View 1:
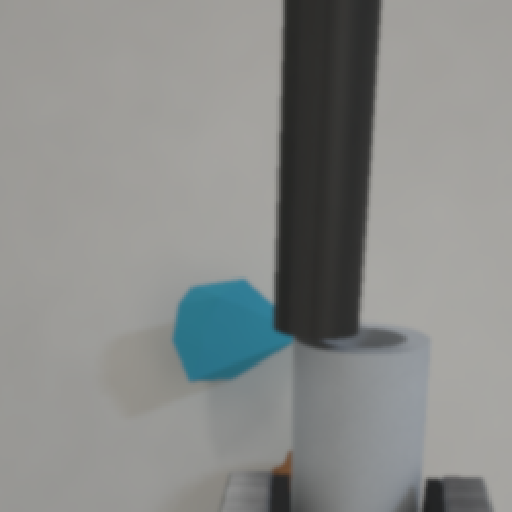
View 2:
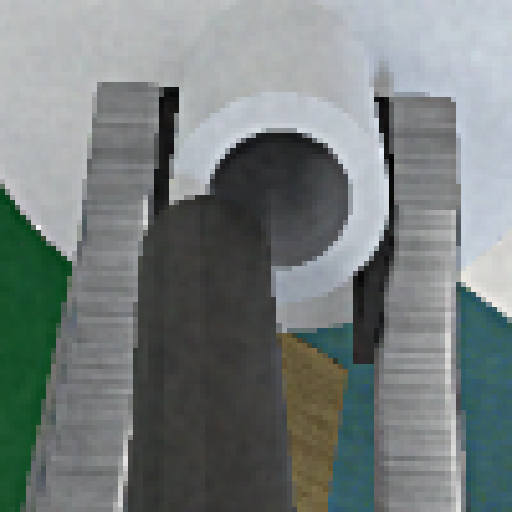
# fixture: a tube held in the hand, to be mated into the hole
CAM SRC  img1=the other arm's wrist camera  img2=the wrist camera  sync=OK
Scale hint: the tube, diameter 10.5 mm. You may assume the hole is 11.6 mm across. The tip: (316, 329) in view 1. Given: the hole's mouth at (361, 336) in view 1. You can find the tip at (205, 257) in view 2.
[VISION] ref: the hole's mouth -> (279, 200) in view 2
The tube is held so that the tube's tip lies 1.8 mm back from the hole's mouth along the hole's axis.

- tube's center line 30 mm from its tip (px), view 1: (329, 57)
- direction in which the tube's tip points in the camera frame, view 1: [-0.06, 0.93, 0.37]
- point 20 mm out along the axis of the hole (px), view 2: (281, 292)
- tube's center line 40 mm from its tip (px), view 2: (210, 485)
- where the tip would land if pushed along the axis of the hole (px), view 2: (205, 249)
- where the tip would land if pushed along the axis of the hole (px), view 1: (316, 343)
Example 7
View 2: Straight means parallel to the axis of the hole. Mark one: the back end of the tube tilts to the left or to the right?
right
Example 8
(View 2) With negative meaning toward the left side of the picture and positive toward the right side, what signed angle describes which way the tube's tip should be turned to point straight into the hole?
+2°
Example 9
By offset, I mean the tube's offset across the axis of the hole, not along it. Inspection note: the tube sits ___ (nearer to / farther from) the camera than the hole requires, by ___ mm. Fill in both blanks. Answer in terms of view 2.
Farther from, 4.2 mm
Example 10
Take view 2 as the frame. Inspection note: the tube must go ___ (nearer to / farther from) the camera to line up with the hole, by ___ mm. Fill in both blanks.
Nearer to, 4.2 mm
